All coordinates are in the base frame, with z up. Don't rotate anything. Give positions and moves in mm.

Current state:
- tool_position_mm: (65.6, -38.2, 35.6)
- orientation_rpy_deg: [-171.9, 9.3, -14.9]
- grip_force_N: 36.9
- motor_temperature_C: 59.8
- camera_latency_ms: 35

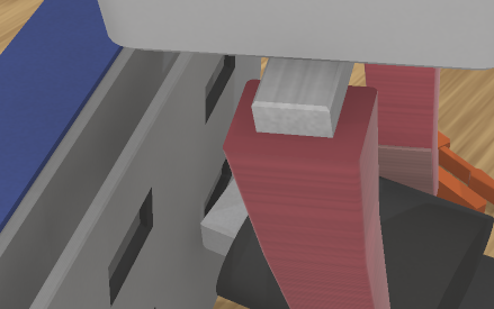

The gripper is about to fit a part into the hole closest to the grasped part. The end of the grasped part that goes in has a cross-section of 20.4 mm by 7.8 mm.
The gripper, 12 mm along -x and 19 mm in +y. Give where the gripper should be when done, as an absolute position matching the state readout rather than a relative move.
(53.6, -19.2, 35.6)
